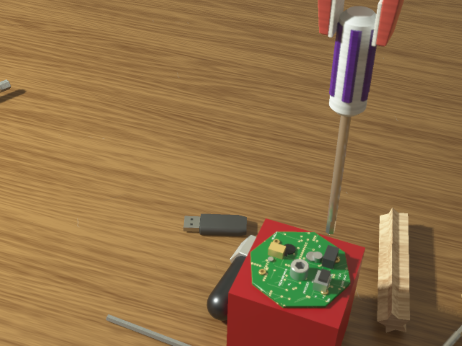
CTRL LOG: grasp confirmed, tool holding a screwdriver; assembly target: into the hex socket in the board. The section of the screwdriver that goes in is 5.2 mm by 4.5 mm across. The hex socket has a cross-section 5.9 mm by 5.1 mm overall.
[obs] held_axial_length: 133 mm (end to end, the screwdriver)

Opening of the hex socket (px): (300, 265)
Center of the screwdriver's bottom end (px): (330, 232)
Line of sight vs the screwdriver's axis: 48°
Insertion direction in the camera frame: [-0.03, 0.75, 0.66]
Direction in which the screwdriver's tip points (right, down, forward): [-0.01, 0.79, 0.61]
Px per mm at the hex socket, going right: 1.8
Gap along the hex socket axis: 7.7 mm
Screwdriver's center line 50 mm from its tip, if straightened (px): (341, 165)
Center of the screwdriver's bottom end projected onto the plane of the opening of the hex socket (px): (328, 241)
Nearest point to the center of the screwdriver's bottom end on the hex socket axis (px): (301, 256)
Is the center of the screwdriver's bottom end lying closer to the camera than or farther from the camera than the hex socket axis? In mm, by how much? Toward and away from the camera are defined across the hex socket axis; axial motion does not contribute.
Farther, 21.6 mm
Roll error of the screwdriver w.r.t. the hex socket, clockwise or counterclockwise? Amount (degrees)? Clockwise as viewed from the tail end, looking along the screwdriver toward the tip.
Unclear from this view: probably between 12° clockwise and 21° counterclockwise. A closer look or another angle would help.
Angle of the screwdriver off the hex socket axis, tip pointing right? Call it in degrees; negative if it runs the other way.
+1
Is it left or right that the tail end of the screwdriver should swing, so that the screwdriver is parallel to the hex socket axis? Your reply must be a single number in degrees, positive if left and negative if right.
-1
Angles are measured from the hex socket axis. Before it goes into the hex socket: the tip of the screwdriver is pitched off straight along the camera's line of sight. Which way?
Toward the lens
